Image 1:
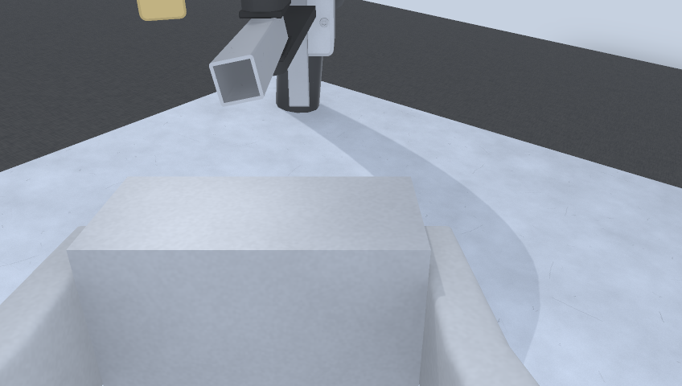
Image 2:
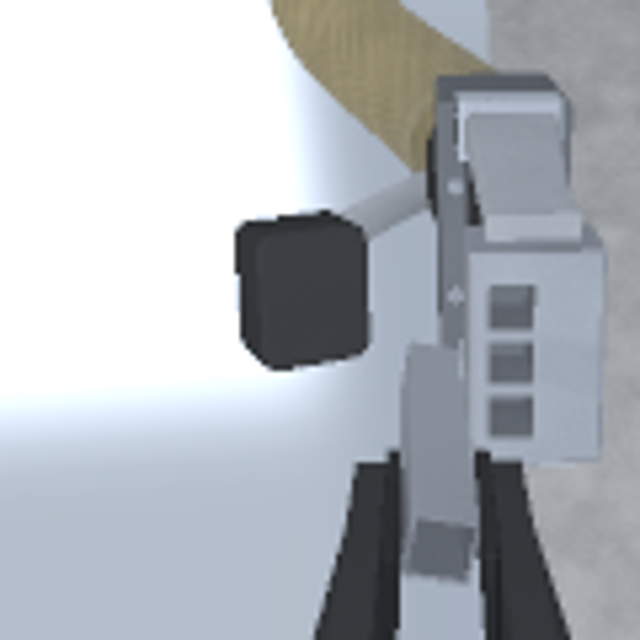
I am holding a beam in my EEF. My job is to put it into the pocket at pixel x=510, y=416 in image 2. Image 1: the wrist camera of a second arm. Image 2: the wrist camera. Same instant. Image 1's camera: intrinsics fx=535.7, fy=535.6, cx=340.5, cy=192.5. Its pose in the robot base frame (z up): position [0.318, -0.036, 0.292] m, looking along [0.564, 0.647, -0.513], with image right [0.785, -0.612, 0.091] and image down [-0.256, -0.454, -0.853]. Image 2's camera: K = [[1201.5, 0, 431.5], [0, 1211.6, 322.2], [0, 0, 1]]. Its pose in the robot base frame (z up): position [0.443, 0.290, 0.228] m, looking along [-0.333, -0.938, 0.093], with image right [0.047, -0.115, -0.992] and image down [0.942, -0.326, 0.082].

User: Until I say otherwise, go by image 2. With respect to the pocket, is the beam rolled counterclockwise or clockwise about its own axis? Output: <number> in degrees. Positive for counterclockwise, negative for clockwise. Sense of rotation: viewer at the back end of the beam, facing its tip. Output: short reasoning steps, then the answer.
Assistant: Across its tip, its midline runs from (404, 365) to (455, 373)
Matched to the pocket, that would run from (404, 370) to (455, 368)
So it's rolled about 11° clockwise
Final answer: -11
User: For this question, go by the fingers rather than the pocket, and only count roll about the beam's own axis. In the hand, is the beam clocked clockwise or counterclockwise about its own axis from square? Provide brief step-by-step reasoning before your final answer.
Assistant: Across its tip, its midline runs from (404, 365) to (455, 373)
Square in the fingers, that would run from (404, 370) to (455, 368)
So it's rolled about 11° clockwise
Final answer: Clockwise
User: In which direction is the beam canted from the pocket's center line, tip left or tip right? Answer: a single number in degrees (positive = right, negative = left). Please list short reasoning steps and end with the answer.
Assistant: Tip at (430, 369)
50 mm back along its center line: (437, 480)
If it were straight, that would be at (433, 484)
The difference has a component of 4.3 px right
At about 6.37 px/mm, that's 4.3 / 6.37 = 0.7 mm
Its back end leans asin(0.7 / 50) = 1° that way, so its tip points left
Final answer: -1
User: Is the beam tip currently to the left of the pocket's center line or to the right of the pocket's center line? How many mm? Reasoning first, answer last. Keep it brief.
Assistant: Tip at (430, 369), pocket at (510, 416)
Gap along the axis ≈ 29.6 mm
Pushed straight in, it lands at (428, 320)
Its miss has a component of 70.3 px left
Scale that way ≈ 4.49 px/mm
Offset = 70.3 / 4.49 = 15.7 mm
Final answer: Left, 15.7 mm
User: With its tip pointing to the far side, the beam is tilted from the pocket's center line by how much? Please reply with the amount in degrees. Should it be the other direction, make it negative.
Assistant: 1
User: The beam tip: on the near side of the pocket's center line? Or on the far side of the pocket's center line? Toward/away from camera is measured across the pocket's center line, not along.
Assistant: Near side
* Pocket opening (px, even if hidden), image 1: (340, 218)
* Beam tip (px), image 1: (236, 81)
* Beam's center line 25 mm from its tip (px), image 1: (252, 57)
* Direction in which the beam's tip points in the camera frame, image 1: [0.01, 0.44, -0.90]
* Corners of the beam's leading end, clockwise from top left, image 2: (409, 341), (459, 349), (450, 397), (400, 389)
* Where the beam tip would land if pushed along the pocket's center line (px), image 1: (206, 127)
